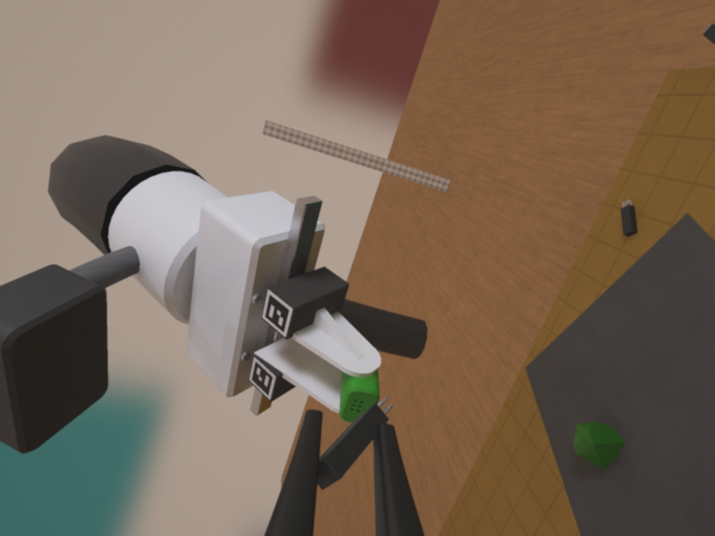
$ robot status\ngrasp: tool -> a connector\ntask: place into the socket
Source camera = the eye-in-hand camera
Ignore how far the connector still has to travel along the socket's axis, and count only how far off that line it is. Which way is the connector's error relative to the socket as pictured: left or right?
Right
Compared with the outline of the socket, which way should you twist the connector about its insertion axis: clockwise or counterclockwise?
Twist it counterclockwise.
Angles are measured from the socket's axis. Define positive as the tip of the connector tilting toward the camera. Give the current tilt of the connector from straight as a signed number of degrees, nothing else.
-12.8
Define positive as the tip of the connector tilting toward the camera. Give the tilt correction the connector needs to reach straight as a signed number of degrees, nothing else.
12.8
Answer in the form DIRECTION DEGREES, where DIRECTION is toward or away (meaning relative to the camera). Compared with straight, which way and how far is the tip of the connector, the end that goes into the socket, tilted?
away 12.8
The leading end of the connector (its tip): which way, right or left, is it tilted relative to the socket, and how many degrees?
Right, 30.5°
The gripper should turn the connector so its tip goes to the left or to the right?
So the tip goes to the left.
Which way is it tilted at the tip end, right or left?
right
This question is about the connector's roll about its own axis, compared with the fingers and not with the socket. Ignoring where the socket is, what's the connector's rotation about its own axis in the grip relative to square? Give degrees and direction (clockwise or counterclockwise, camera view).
22.9° clockwise
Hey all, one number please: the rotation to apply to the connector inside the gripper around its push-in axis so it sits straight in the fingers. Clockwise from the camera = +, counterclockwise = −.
-22.9°
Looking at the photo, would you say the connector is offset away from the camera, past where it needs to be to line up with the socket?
No
